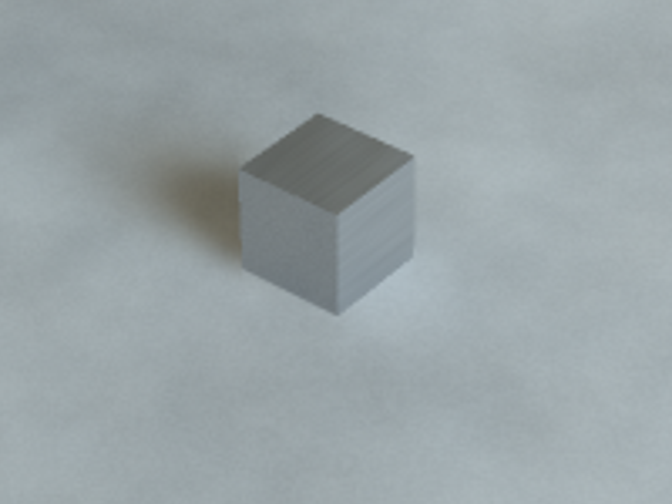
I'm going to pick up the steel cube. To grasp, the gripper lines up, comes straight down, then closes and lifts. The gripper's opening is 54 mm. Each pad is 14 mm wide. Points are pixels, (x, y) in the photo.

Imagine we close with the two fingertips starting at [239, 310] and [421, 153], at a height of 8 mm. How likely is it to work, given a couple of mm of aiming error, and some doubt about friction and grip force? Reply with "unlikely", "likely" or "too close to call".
likely
